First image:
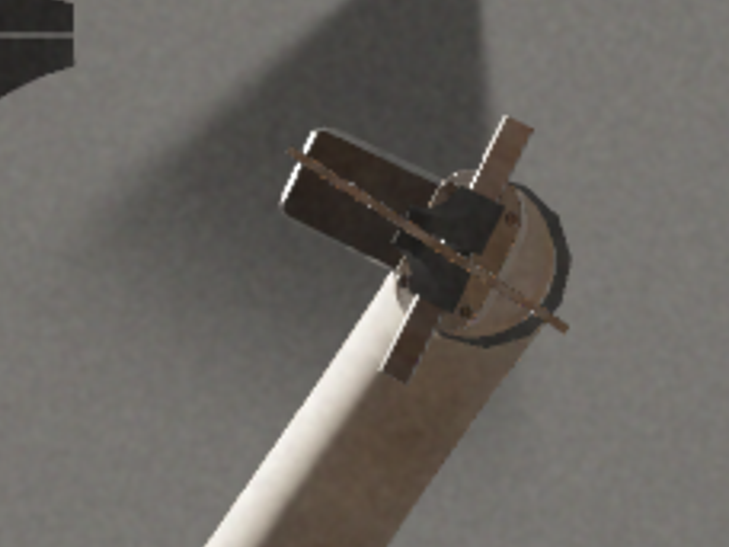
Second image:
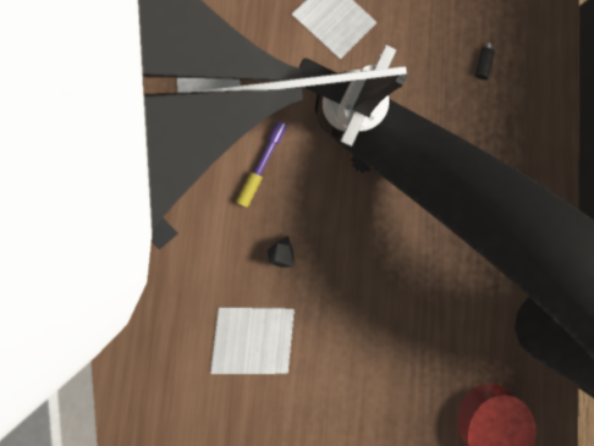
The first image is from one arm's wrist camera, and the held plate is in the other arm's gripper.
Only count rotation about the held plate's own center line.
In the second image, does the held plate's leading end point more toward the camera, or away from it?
away
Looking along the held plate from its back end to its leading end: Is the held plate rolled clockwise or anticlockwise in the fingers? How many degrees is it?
7° anticlockwise
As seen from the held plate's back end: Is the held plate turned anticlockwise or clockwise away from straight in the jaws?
anticlockwise
